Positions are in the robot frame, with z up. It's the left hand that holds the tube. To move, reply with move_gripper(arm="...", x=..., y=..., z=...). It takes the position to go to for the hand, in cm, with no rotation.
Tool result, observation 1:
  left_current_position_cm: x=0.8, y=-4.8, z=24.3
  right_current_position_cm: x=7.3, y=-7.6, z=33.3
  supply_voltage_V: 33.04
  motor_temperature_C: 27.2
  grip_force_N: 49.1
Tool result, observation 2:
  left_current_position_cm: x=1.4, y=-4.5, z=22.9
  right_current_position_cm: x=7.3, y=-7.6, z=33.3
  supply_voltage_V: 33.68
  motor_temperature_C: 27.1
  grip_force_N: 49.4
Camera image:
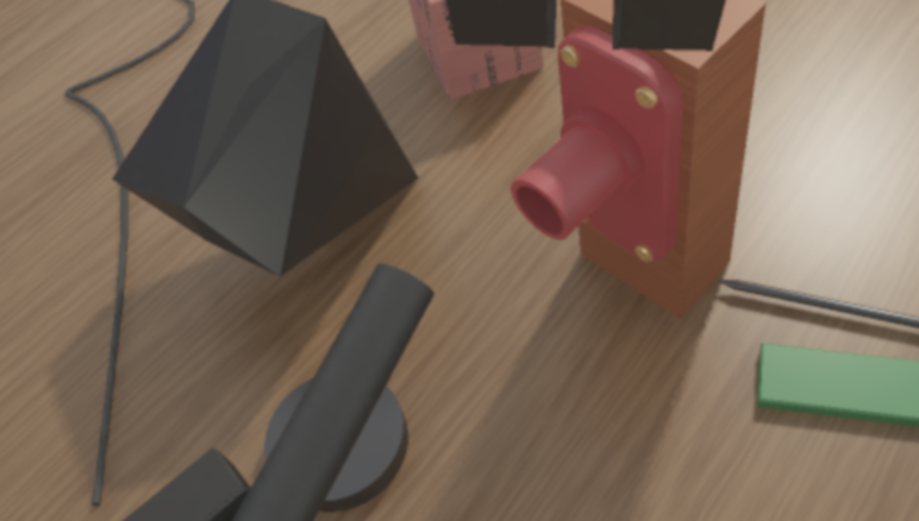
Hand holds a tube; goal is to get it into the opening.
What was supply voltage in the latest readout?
33.68 V

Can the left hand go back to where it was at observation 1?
move_gripper(arm="left", x=0.8, y=-4.8, z=24.3)

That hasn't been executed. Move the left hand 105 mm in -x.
move_gripper(arm="left", x=-9.1, y=-4.5, z=22.9)
